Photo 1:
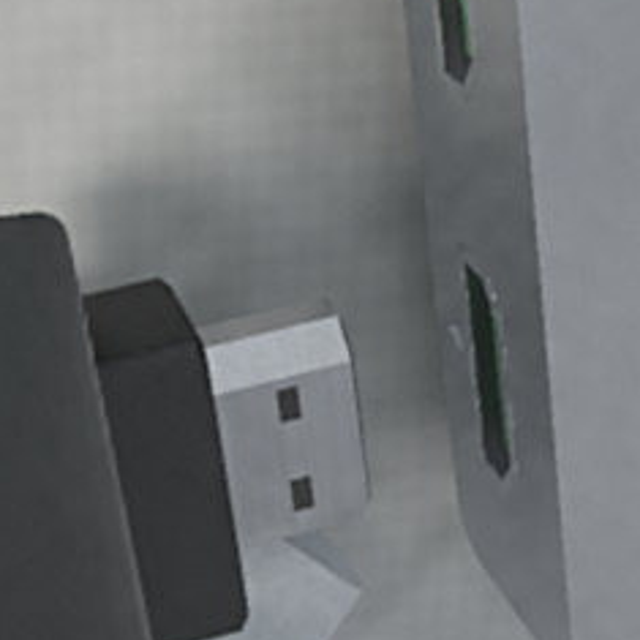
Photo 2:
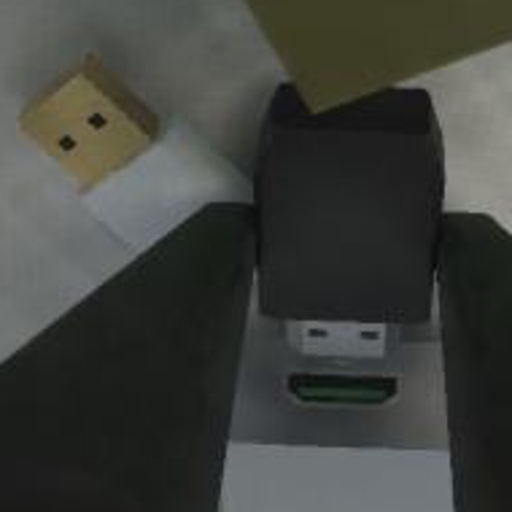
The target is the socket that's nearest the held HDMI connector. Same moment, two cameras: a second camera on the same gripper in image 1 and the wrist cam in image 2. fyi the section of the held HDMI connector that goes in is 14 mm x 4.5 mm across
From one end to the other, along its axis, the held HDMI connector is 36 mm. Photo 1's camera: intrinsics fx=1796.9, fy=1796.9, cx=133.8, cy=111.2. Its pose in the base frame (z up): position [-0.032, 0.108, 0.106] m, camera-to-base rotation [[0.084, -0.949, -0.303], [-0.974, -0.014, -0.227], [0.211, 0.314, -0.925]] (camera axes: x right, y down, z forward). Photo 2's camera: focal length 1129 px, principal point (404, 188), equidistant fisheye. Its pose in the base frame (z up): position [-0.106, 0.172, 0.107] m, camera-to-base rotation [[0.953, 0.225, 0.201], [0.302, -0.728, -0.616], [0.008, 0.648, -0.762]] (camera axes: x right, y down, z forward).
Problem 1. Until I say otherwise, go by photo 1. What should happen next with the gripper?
It's lined up and straight, so guide it straight in.
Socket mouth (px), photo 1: (489, 378)
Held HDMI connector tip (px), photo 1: (351, 414)
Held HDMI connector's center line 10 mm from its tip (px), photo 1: (193, 454)
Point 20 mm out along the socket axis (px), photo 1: (176, 458)
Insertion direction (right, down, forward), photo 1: [0.97, -0.22, 0.15]
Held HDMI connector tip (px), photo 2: (343, 343)
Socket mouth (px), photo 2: (342, 389)
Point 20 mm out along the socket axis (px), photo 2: (346, 281)
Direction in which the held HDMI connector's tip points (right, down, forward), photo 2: [-0.06, 0.76, 0.65]
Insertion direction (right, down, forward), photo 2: [-0.06, 0.76, 0.65]
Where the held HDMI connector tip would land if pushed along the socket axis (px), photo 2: (342, 389)
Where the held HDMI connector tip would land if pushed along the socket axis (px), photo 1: (489, 378)
